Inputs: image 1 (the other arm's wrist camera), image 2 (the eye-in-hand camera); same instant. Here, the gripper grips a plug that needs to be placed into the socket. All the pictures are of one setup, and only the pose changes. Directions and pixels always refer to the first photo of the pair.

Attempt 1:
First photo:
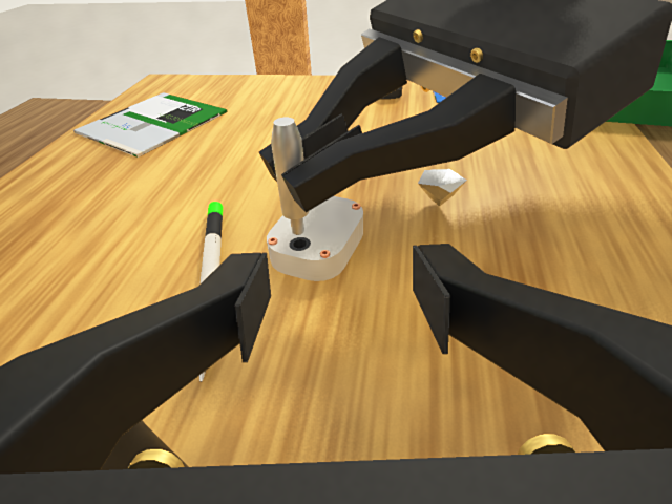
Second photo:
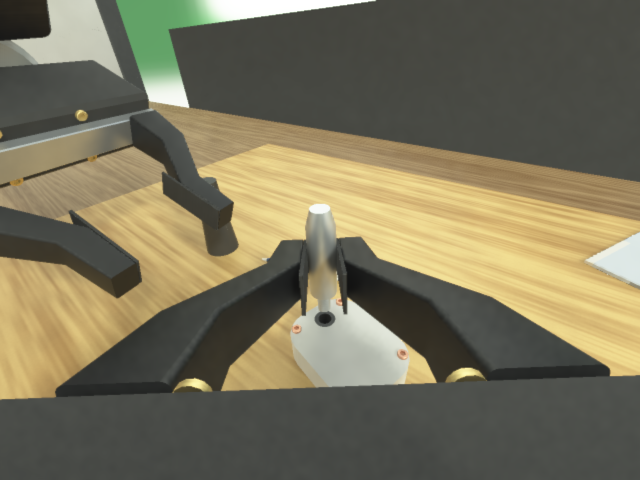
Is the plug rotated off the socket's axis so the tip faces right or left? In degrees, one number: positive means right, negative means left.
0
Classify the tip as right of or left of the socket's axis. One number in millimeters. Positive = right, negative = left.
0.0
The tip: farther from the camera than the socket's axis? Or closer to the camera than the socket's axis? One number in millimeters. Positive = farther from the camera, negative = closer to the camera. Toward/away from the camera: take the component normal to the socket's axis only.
0.0
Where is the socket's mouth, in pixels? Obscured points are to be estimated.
(299, 243)
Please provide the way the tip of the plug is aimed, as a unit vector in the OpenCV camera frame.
[0.05, 0.75, 0.66]
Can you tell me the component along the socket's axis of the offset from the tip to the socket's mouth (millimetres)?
6.4

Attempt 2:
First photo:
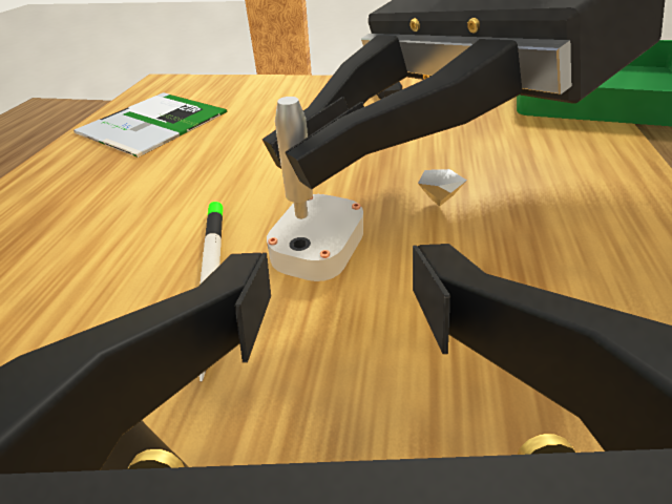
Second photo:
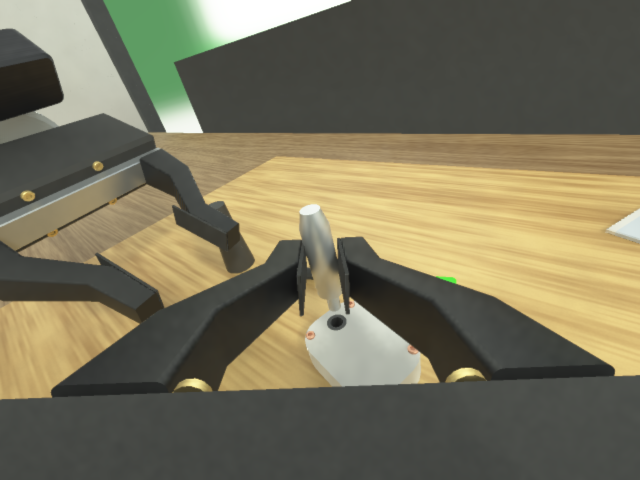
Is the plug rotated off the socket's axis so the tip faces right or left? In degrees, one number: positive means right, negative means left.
0
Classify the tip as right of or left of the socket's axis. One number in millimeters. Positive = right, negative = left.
2.3
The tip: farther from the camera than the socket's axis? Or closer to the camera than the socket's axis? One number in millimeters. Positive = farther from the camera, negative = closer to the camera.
2.4
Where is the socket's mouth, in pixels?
(299, 243)
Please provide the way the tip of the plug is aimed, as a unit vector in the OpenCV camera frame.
[0.05, 0.75, 0.66]
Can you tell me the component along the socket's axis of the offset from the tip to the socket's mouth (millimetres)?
12.8

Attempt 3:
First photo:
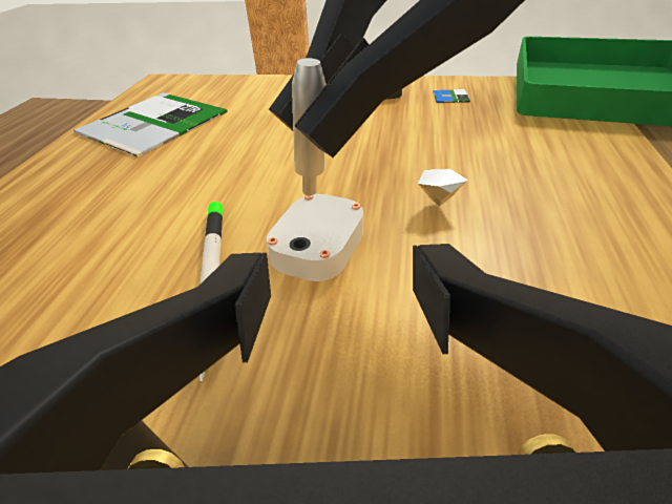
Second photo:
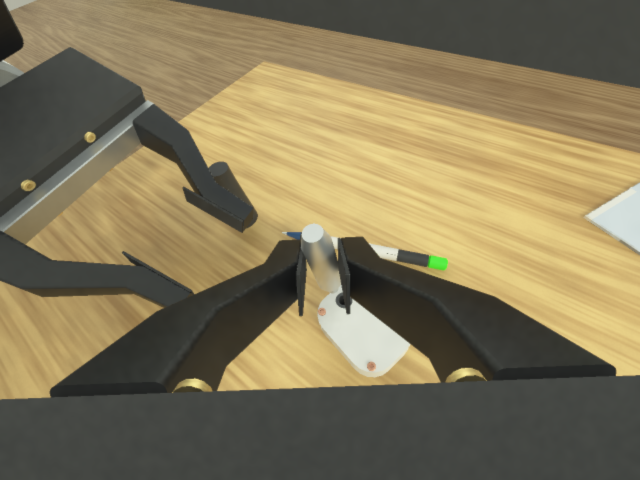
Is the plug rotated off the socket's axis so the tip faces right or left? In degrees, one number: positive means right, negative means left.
-4
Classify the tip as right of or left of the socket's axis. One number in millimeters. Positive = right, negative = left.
6.4
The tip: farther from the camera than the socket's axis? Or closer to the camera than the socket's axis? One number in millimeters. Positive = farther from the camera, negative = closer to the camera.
-1.8
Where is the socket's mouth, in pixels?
(299, 243)
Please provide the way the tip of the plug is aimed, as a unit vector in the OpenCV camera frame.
[-0.03, 0.74, 0.67]
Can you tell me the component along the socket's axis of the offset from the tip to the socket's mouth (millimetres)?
26.7
